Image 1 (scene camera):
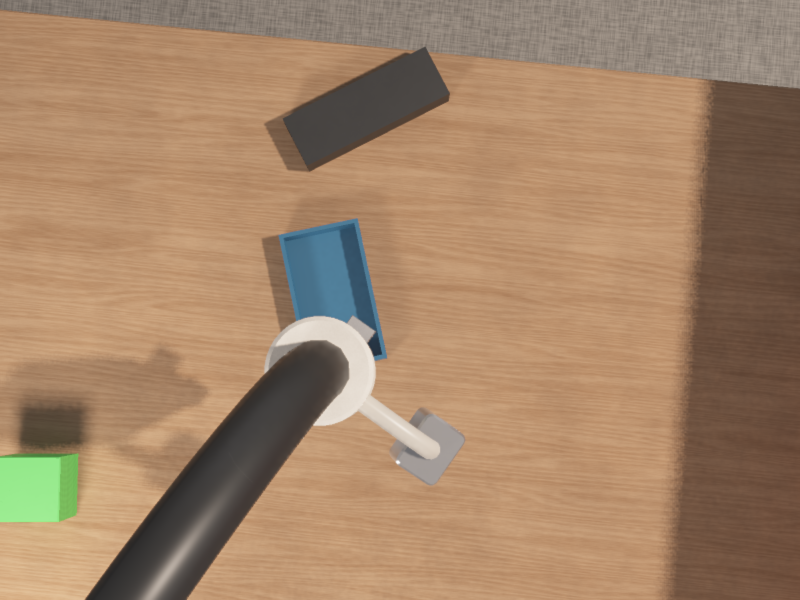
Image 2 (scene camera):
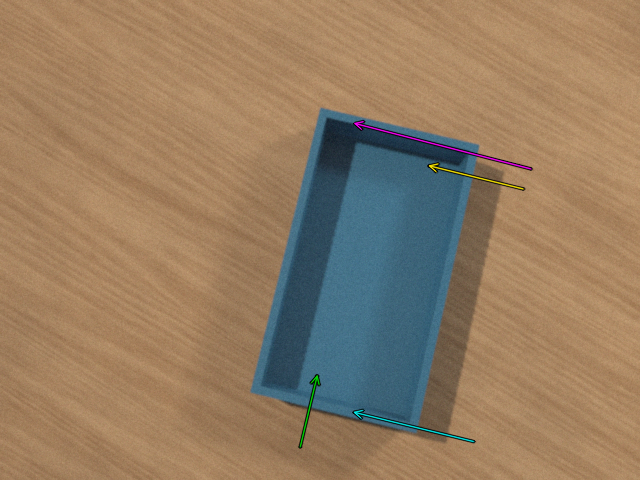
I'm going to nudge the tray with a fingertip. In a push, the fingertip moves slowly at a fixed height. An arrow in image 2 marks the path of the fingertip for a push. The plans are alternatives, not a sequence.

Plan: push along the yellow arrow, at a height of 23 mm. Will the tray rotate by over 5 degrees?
Yes

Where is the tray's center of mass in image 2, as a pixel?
(364, 269)

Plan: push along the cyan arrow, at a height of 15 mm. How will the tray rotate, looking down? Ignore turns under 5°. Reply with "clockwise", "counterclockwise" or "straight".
clockwise
